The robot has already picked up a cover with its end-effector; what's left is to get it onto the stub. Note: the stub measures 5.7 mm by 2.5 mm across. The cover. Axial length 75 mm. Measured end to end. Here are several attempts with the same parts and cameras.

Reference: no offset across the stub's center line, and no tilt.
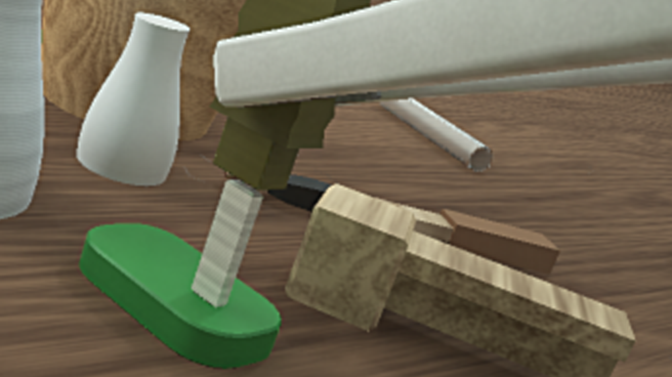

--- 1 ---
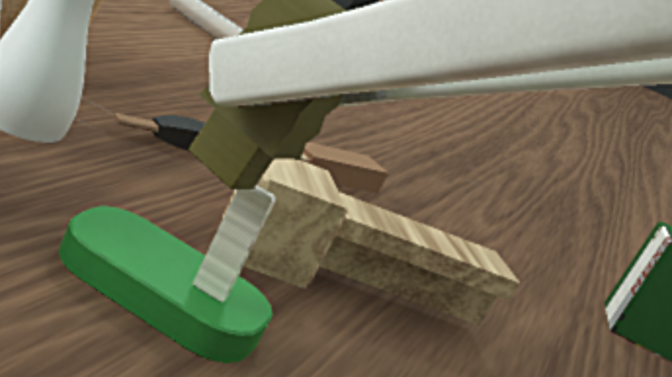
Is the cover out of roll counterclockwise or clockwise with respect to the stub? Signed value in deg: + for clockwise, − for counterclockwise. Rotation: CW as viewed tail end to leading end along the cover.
15

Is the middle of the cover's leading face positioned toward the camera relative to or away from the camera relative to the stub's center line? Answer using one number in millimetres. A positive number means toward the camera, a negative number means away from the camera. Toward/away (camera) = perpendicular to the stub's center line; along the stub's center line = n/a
3

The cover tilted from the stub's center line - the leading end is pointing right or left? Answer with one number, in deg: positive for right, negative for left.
-8
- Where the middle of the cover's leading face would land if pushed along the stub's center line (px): (217, 175)
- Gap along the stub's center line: 1 mm

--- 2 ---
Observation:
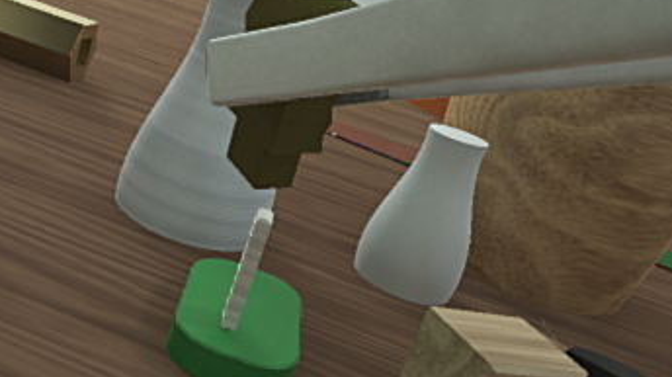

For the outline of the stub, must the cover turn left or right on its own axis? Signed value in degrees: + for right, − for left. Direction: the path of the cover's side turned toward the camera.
-36

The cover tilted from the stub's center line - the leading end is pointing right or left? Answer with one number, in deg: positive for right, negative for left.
2
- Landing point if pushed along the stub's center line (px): (245, 207)
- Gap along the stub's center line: 6 mm

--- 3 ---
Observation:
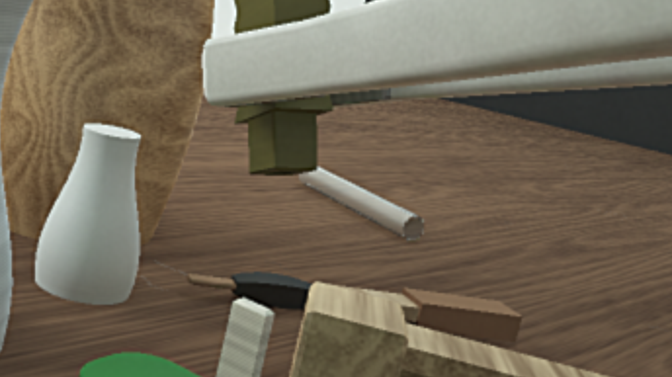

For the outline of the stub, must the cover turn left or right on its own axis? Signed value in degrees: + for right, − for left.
37

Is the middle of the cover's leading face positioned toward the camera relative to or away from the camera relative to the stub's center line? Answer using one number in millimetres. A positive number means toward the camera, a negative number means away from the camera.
-5

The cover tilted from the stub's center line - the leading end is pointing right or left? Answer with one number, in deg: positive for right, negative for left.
14
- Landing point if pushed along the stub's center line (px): (254, 294)
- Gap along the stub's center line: 19 mm

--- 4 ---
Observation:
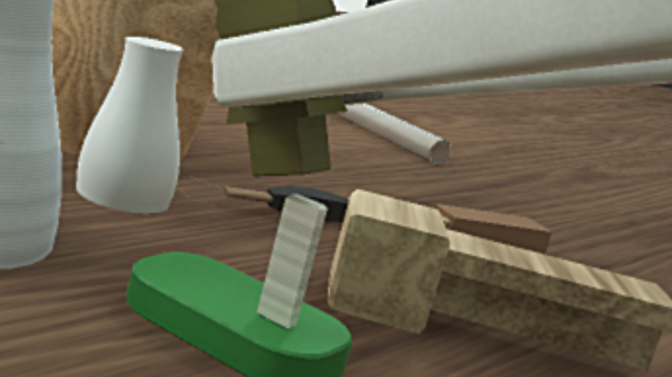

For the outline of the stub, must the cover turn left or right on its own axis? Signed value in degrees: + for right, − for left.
9

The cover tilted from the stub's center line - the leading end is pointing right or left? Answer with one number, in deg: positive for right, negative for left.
20
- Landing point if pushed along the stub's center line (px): (285, 194)
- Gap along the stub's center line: 3 mm

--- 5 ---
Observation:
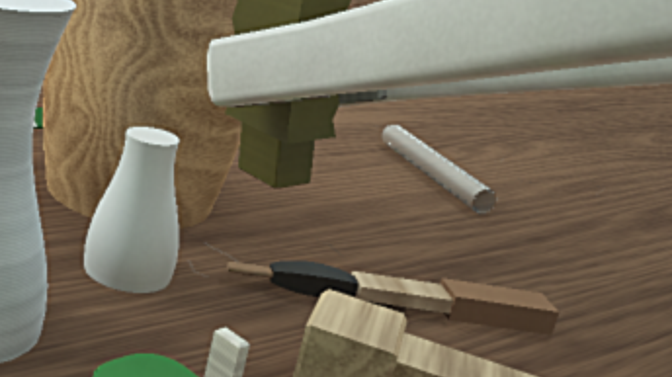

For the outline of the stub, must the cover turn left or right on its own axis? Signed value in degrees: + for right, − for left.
12

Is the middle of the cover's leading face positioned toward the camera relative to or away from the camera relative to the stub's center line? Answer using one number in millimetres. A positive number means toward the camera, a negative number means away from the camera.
1

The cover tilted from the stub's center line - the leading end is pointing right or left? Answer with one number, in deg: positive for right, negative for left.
7
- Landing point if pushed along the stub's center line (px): (235, 339)
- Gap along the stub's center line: 29 mm

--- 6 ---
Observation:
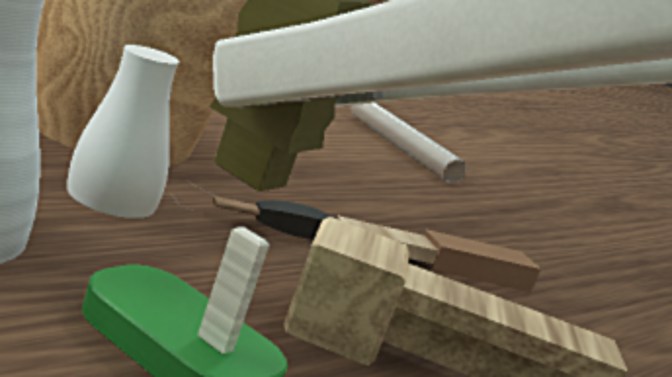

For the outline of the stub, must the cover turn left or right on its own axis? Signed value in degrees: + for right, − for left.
0

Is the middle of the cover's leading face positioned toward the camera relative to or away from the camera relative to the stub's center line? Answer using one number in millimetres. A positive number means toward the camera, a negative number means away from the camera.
-2

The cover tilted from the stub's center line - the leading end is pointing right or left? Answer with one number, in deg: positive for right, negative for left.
-1
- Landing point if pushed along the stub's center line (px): (233, 223)
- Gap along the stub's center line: 8 mm

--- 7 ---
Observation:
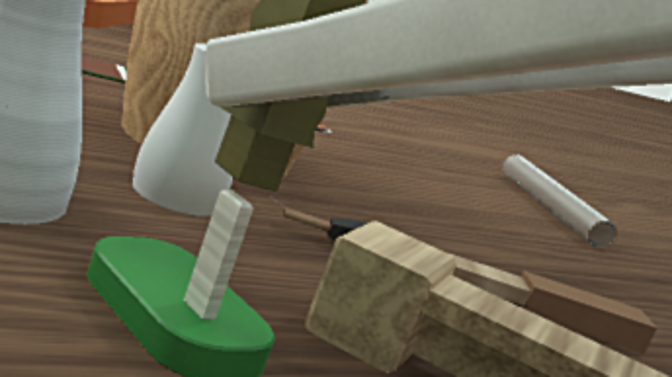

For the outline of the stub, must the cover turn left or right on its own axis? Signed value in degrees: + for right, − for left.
13

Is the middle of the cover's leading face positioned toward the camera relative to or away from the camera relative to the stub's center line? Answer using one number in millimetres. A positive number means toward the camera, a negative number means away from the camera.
0

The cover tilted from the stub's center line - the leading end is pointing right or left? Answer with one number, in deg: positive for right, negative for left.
-1
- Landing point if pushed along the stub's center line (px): (238, 196)
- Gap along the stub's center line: 3 mm
